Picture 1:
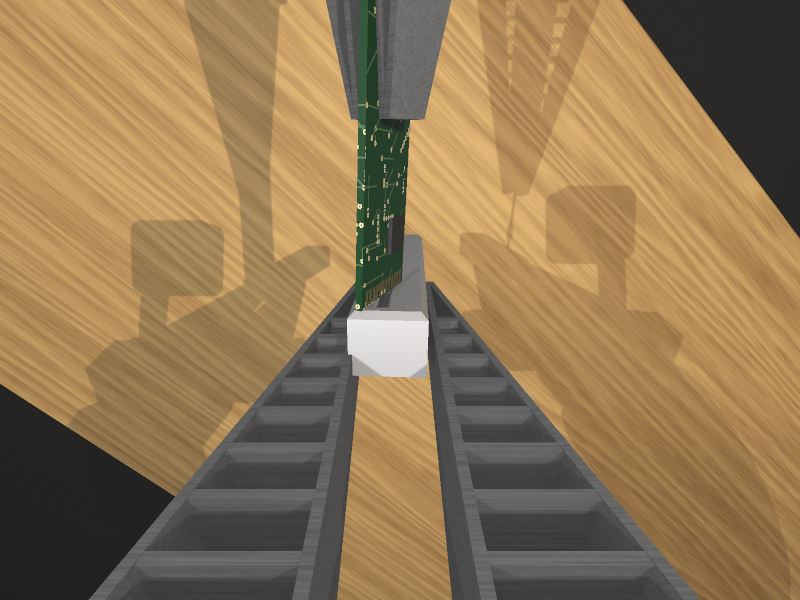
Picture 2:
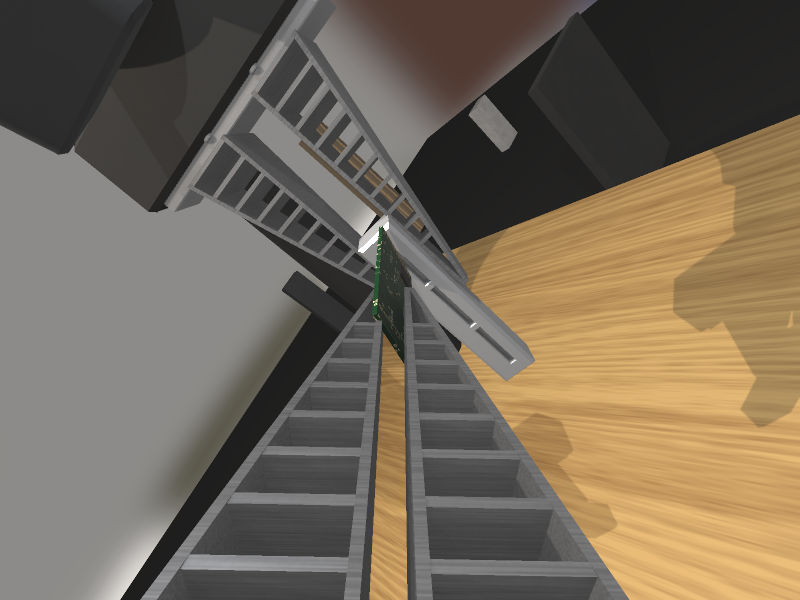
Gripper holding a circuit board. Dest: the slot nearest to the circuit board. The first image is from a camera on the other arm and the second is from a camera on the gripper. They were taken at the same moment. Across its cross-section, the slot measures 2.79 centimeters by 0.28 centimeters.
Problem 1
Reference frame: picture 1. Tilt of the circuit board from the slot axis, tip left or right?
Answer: left
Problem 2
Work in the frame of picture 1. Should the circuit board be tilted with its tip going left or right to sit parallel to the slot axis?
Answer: right
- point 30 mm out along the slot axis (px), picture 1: (385, 170)
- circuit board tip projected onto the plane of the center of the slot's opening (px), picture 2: (395, 251)
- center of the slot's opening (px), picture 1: (385, 289)
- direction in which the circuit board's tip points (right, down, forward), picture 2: [0.00, -0.52, 0.85]
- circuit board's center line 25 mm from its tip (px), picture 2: (395, 280)
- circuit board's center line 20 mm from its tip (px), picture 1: (383, 213)
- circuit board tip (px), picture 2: (395, 252)
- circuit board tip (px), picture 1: (381, 294)
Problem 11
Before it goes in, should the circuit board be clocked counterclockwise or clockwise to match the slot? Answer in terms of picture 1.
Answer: counterclockwise
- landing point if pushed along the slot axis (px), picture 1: (381, 297)
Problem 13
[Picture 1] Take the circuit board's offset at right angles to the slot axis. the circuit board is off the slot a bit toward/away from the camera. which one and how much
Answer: toward, 7.1 mm
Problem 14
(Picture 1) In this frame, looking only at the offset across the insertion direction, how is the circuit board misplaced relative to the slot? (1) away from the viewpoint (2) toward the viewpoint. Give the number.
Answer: 2
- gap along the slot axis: 0.8 mm
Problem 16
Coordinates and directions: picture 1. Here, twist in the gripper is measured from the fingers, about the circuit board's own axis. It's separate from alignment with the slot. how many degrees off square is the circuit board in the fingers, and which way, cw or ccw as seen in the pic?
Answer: 28.4° ccw
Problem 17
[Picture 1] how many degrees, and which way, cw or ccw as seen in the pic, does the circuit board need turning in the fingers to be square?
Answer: 28.4° cw
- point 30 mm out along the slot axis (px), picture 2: (410, 297)
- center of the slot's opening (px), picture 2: (406, 263)
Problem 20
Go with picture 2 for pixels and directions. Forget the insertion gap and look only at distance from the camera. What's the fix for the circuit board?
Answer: Move it away from the camera.
